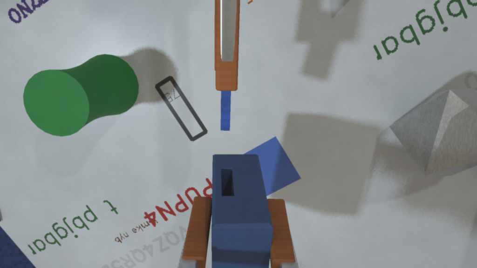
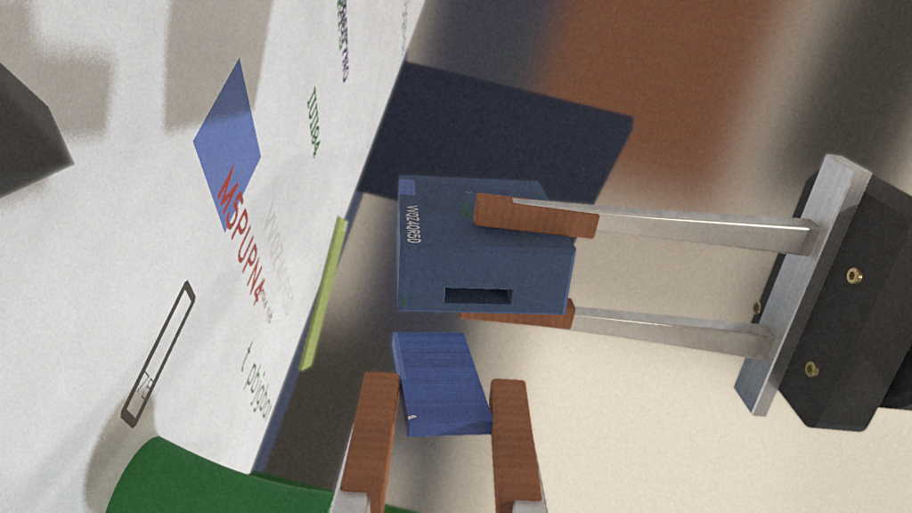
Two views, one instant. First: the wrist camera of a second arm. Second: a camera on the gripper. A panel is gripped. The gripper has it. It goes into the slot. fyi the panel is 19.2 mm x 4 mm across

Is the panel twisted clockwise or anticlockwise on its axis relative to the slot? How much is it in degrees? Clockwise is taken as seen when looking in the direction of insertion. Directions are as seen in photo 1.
clockwise, 3 degrees
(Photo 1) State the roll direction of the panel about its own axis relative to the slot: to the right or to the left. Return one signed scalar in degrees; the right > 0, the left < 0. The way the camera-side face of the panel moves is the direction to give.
-3
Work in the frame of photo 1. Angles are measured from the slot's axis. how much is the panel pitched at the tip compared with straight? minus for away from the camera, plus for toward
-6°
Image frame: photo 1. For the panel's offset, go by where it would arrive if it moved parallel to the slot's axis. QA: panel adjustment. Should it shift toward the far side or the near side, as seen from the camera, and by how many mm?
Near side, 16.2 mm
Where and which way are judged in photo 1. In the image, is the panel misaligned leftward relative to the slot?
Yes
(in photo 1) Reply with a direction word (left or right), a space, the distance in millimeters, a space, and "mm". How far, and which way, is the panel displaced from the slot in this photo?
left 1.2 mm
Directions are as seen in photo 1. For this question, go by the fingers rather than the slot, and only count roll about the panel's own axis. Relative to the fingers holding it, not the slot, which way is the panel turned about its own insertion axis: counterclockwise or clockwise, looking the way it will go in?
Clockwise
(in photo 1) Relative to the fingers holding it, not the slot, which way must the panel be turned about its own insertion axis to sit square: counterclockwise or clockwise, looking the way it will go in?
Counterclockwise
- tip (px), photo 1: [225, 119]
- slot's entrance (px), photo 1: [227, 181]
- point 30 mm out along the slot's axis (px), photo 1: [228, 119]
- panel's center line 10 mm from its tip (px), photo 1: [226, 99]
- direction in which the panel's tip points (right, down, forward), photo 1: [-0.04, 0.83, 0.55]
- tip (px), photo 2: [427, 338]
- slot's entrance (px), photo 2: [478, 296]
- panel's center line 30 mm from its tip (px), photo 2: [446, 410]
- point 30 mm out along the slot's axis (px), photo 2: [491, 353]
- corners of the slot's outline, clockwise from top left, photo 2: [445, 288], [512, 289], [510, 304], [444, 303]
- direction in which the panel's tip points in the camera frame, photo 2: [-0.18, -0.45, 0.88]
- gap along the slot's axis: 22.3 mm
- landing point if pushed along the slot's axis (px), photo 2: [424, 296]
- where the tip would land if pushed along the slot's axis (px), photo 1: [225, 161]
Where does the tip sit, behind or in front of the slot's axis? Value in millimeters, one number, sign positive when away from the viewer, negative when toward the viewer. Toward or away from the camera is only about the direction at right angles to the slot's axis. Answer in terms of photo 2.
-2.7
